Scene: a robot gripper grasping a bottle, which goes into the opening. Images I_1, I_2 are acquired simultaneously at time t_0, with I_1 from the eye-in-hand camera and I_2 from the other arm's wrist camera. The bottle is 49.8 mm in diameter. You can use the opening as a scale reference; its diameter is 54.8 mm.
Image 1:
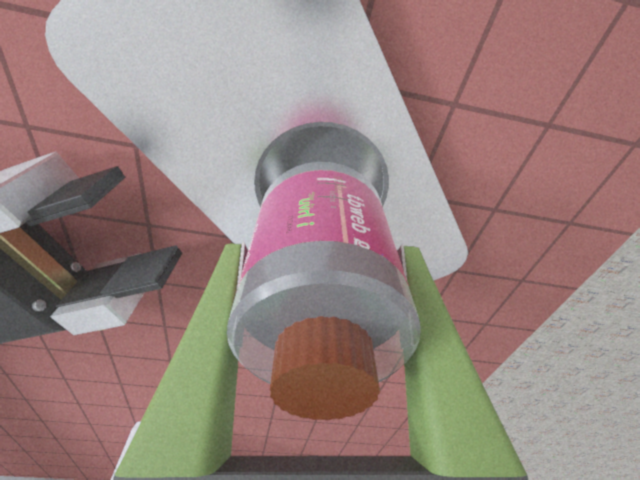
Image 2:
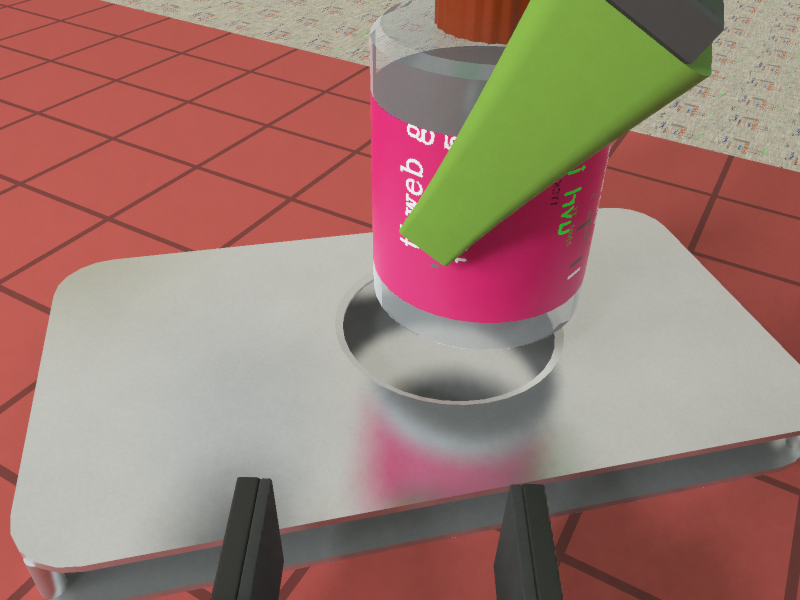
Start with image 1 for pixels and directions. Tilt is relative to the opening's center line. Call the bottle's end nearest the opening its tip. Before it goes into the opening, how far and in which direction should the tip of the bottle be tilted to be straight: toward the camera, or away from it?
2° toward the camera

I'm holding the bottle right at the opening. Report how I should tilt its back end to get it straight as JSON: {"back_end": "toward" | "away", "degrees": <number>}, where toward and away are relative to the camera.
{"back_end": "away", "degrees": 2}

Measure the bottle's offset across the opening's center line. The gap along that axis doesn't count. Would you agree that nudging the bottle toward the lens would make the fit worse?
No

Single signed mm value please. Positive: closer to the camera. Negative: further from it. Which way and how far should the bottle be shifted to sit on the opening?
5.7

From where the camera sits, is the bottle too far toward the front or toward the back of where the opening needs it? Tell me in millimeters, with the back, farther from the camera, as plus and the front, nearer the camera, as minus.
+5.7 mm
